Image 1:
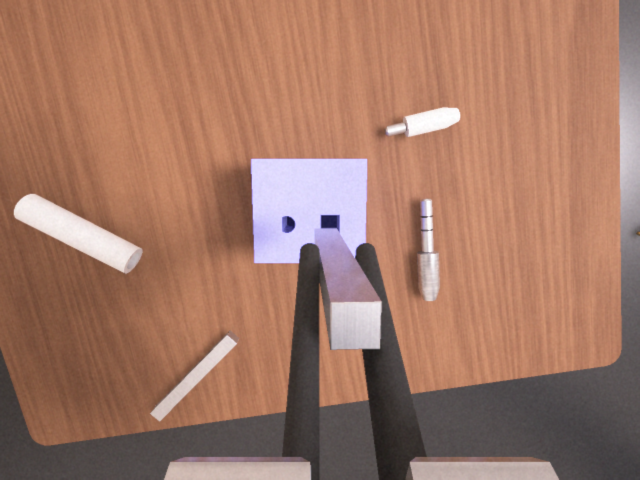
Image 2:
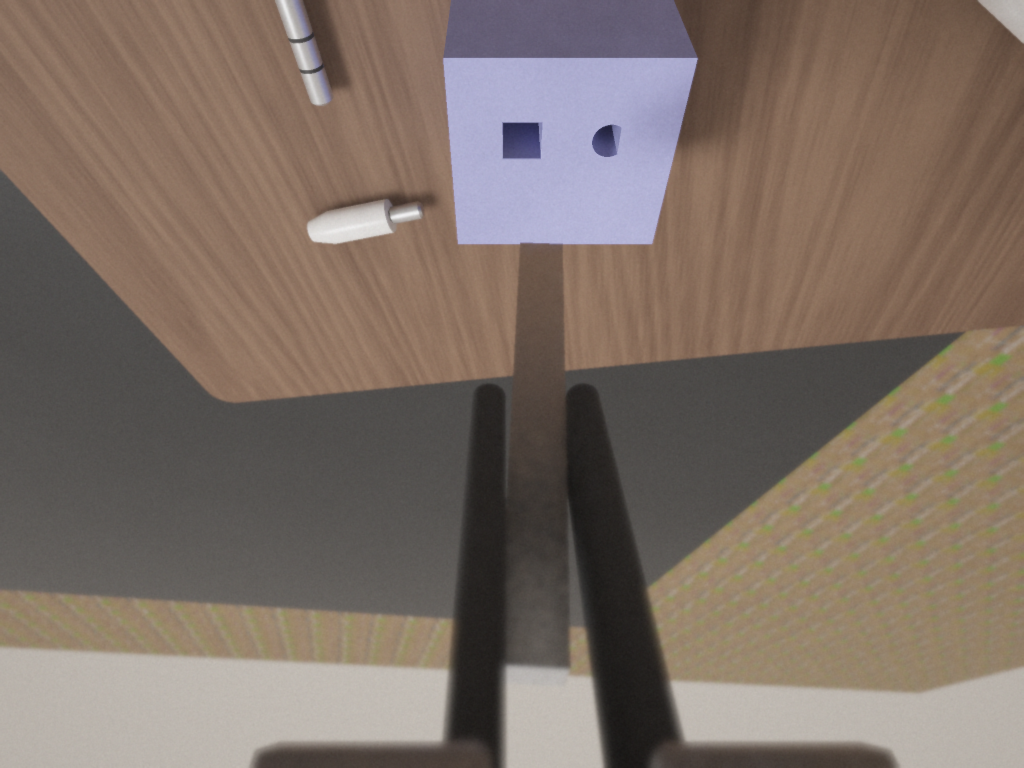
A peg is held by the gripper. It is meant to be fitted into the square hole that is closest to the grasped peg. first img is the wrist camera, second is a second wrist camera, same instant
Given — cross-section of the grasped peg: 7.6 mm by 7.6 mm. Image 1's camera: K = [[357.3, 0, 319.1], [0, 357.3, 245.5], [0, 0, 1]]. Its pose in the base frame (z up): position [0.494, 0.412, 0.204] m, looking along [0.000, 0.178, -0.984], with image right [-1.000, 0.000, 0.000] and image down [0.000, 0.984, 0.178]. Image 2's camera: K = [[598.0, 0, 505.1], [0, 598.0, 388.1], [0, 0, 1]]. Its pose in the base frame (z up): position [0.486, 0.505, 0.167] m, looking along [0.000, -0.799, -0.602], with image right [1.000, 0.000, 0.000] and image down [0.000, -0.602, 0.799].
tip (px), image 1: (325, 239)
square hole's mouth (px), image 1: (329, 224)
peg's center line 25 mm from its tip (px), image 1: (331, 256)
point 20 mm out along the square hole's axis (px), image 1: (331, 230)
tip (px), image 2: (540, 259)
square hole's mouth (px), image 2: (522, 141)
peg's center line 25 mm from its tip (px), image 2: (538, 362)
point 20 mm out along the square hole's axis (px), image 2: (523, 195)
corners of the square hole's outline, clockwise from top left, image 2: (502, 122), (542, 122), (540, 158), (503, 158)
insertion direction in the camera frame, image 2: [0.00, -0.80, 0.60]
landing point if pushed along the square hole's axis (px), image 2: (534, 139)
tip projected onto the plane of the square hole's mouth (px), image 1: (324, 225)

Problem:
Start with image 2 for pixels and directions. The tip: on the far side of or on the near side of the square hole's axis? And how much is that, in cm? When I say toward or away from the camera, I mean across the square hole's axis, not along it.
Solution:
near side, 0.02 cm

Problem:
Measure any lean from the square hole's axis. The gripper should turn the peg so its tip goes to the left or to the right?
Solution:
So the tip goes to the left.

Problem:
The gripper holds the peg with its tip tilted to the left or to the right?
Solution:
The tip is tilted to the right.

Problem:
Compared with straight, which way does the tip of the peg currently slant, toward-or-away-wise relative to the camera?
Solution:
Away from the camera

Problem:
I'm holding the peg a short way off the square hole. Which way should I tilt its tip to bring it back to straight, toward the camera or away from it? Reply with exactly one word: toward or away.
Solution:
toward

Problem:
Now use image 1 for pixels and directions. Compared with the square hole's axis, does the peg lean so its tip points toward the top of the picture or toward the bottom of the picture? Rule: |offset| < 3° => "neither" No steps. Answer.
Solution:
neither

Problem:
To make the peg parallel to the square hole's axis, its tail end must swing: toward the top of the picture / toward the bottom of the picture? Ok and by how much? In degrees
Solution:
up, 1°
